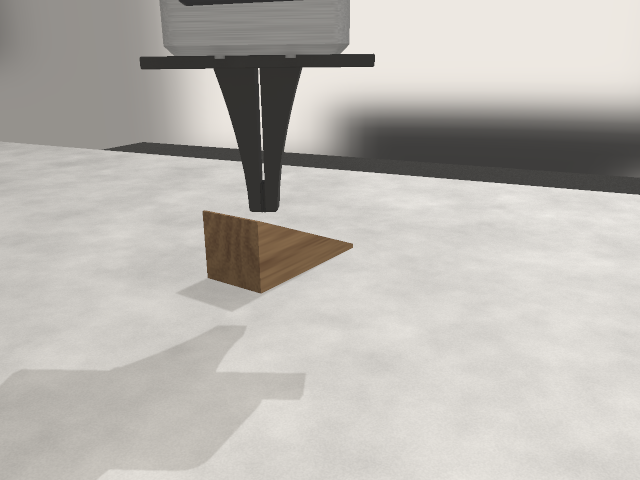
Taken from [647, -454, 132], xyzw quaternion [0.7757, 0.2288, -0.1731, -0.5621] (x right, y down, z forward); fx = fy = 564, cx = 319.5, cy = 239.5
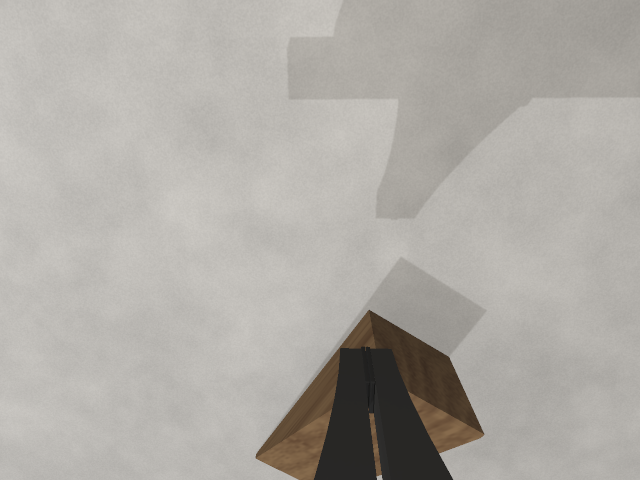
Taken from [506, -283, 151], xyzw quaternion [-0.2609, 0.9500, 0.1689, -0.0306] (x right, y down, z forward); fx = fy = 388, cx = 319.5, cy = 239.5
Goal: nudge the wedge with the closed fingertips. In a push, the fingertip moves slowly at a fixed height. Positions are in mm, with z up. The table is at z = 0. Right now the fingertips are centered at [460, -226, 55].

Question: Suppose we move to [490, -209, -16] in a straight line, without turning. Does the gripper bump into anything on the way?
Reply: Yes.
